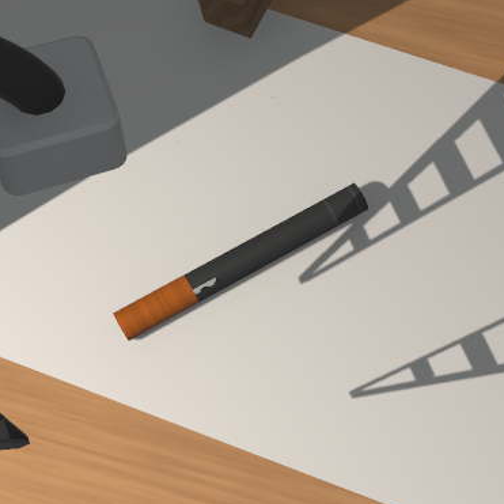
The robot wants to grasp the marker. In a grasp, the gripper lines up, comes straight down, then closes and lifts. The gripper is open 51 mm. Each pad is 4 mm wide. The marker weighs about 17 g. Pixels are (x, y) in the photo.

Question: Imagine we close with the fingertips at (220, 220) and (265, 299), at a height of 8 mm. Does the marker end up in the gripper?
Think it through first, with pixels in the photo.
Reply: Way in: clear.
The fingers overlap it by 8 mm from their tips.
Width at the pads: 15 mm
Once gripped, the pads press on it about 5° from head-on.
Weight: about 17 g
Center of mass: (242, 260), 0 mm horizontally from the middle of where it's gripped
The pads can hold that.
Answer: Yes.
